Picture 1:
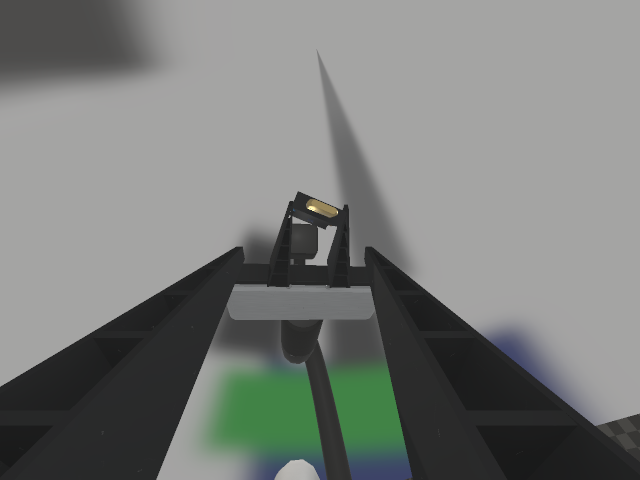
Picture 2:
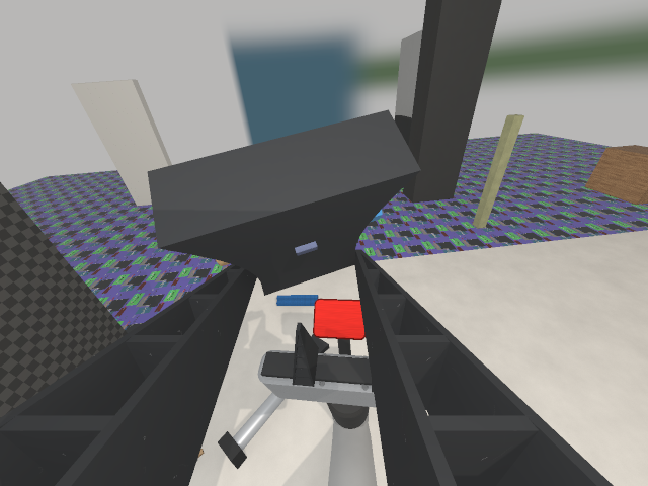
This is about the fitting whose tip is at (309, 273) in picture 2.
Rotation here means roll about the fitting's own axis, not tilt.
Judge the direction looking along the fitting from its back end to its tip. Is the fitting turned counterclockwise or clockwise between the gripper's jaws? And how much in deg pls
Counterclockwise, 19.1°

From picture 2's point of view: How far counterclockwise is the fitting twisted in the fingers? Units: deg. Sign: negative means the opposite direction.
19.1
